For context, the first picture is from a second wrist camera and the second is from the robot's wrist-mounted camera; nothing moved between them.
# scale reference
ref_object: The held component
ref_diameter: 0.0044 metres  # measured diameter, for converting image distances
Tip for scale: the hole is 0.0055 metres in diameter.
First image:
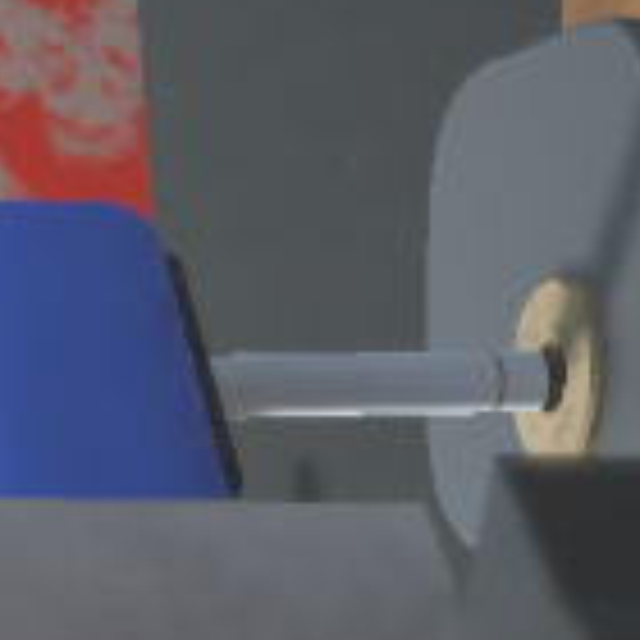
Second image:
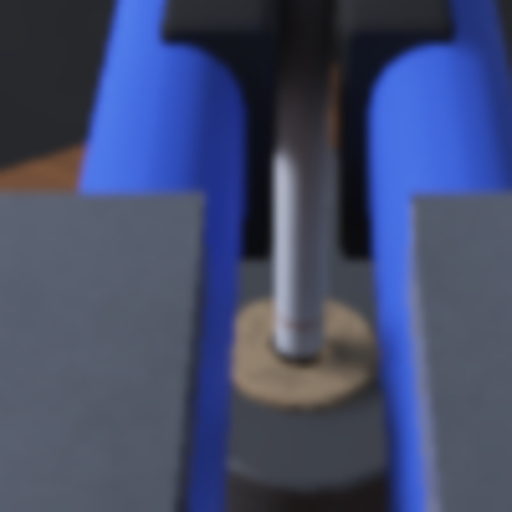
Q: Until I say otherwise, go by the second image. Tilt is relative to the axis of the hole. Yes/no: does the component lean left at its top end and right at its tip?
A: yes
